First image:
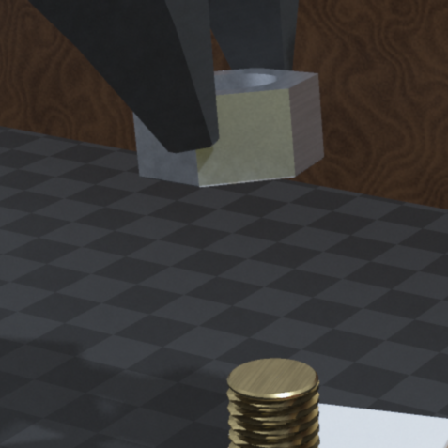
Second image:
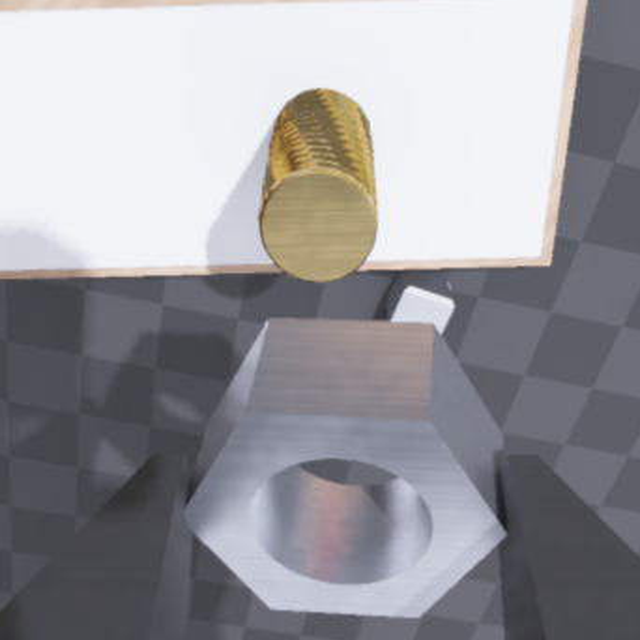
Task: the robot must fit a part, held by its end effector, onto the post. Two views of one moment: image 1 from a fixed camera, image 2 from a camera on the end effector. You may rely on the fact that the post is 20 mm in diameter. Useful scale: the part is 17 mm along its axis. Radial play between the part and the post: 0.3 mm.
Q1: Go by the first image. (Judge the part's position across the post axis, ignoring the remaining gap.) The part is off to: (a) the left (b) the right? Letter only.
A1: a

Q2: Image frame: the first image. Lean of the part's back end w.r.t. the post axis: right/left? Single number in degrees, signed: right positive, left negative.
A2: -3

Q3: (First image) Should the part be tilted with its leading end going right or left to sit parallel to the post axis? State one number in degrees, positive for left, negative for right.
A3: 3

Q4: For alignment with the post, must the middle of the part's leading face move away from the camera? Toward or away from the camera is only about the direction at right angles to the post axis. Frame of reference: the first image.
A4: Yes

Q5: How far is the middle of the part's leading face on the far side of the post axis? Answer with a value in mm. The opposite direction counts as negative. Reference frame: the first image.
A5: -2.8

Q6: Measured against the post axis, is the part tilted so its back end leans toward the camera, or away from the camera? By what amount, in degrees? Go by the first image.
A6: Away, 7°
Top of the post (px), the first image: [272, 375]
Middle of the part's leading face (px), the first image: [233, 167]
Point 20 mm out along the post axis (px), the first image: [270, 287]
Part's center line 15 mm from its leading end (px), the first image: [226, 92]
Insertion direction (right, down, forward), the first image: [-0.01, 0.91, 0.41]
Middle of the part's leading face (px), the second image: [353, 427]
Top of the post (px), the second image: [318, 229]
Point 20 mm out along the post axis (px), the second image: [316, 287]
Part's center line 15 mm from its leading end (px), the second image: [342, 513]
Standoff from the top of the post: 47.0 mm
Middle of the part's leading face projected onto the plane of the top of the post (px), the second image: [349, 259]
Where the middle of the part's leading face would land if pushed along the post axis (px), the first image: [240, 382]

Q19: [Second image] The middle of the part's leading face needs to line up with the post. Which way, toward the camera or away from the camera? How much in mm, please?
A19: Toward, 5.2 mm

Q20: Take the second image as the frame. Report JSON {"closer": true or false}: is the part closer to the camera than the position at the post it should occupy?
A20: {"closer": false}

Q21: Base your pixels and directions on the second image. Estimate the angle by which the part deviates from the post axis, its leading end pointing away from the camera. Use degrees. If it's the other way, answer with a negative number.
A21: -5

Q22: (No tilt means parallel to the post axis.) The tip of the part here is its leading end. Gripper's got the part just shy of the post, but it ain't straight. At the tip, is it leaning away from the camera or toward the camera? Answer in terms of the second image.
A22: Toward
